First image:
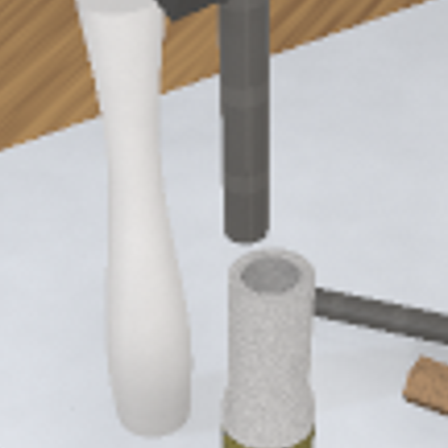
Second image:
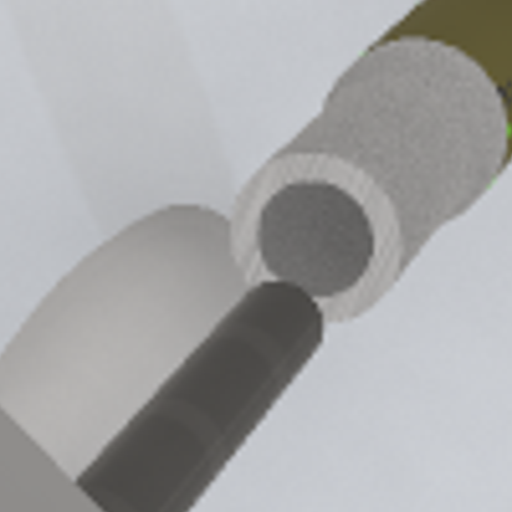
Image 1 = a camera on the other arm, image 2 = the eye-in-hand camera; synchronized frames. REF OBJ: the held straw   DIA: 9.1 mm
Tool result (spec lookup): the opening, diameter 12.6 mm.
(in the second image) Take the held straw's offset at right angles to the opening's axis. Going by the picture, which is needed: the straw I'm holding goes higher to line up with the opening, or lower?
higher
